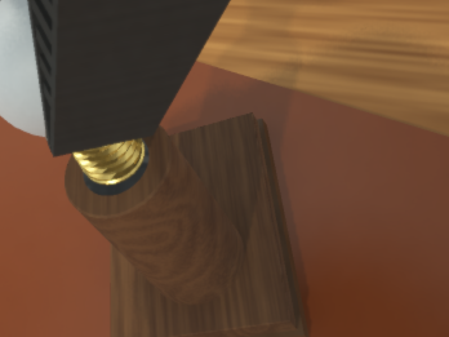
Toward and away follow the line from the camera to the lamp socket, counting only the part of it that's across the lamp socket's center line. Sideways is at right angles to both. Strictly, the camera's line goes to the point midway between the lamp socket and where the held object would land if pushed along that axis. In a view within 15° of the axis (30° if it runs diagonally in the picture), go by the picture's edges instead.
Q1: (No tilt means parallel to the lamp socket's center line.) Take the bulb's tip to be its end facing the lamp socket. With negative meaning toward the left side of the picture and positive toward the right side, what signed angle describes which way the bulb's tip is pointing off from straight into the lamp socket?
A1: -7°
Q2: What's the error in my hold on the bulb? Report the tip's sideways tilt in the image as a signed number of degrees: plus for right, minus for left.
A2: -7°
